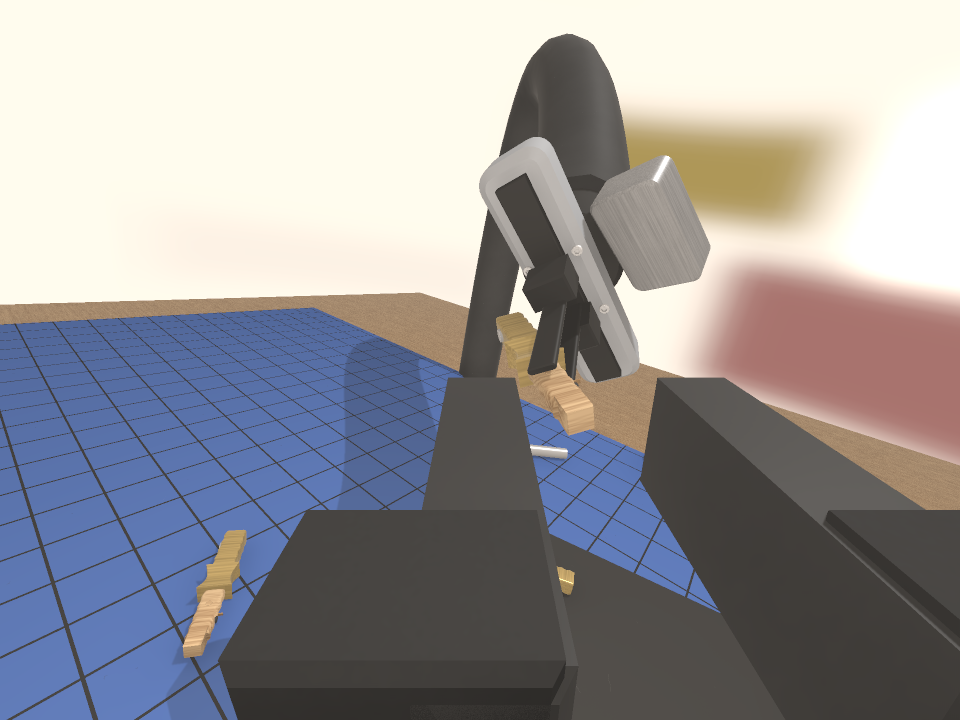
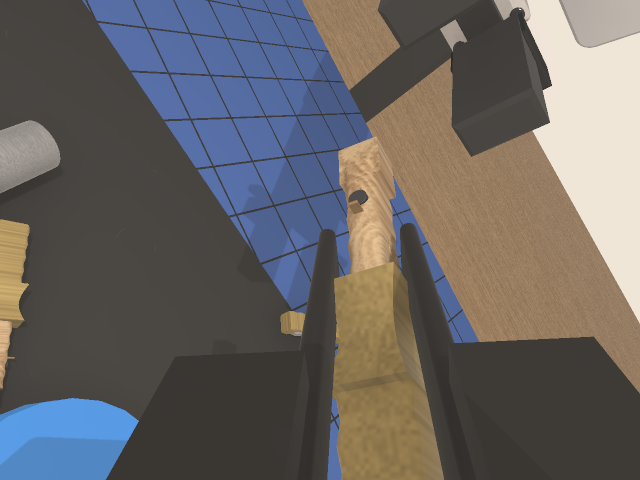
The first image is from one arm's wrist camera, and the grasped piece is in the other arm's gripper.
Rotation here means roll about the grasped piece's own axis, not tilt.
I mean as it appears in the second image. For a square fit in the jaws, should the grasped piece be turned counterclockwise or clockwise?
clockwise
